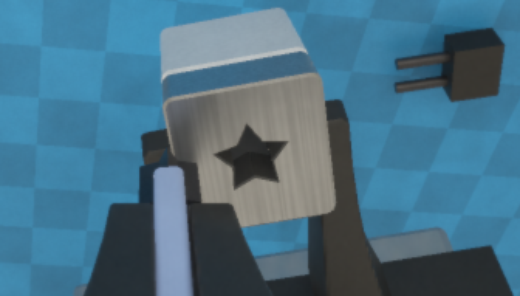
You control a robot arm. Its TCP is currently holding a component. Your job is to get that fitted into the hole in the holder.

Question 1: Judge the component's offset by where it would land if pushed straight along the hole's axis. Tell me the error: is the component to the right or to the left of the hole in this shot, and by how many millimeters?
To the left, 12.1 millimeters

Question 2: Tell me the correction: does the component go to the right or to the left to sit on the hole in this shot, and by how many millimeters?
To the right, 12.1 millimeters

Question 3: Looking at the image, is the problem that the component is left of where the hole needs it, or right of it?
It's left of it.

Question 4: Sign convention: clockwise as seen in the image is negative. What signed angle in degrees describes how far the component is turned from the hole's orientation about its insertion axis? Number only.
-7

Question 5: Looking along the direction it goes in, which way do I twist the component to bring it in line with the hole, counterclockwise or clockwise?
Twist it 7° counterclockwise.
